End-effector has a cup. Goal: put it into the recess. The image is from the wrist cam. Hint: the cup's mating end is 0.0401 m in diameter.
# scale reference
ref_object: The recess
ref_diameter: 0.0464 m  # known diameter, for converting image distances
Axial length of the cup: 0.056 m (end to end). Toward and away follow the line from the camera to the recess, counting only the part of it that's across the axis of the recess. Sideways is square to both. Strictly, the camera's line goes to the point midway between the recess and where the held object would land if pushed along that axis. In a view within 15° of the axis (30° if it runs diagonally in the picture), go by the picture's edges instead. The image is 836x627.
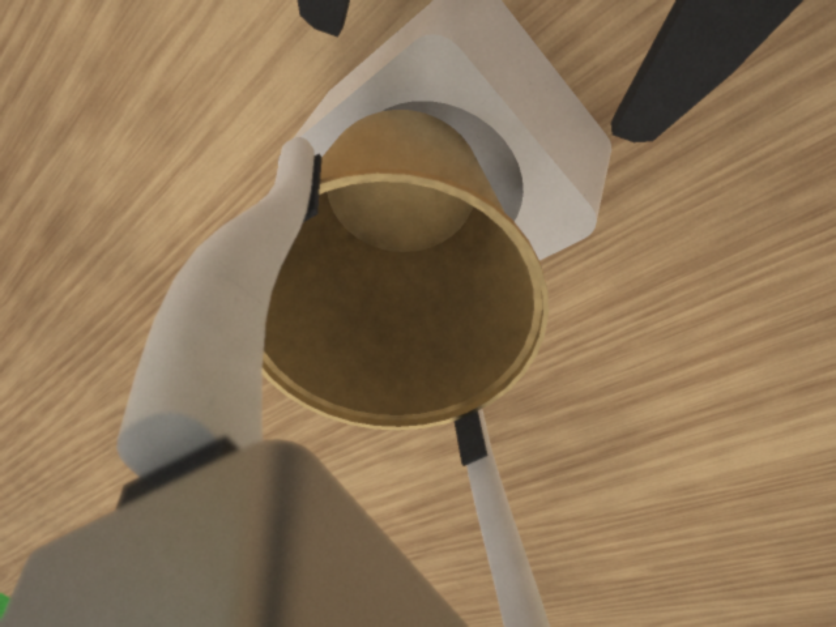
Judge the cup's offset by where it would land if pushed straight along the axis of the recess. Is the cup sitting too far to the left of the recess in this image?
Yes
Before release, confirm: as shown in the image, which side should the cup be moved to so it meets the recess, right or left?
Right
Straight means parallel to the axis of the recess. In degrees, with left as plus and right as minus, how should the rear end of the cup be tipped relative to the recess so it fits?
+11°
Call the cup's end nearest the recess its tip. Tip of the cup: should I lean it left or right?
Right.
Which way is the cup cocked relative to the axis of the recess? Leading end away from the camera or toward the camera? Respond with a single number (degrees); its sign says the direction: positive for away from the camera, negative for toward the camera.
14
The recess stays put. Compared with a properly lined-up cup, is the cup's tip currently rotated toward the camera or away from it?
The tip is rotated 14° away from the camera.
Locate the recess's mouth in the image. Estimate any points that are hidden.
[435, 182]
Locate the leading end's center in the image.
[401, 185]
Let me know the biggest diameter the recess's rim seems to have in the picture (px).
178 px
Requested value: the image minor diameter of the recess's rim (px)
142 px
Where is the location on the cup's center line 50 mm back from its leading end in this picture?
[390, 301]
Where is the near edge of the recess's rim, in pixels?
[471, 113]
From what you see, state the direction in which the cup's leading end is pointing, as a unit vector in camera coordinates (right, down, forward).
[0.03, -0.60, 0.80]
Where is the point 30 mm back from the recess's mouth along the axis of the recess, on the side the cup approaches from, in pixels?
[400, 254]
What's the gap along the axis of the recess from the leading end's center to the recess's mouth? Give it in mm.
8.1 mm
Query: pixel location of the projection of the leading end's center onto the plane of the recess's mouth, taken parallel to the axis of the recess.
[411, 168]
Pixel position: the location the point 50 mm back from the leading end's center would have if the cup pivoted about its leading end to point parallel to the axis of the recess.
[329, 322]
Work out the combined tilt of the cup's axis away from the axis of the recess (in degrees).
17 degrees
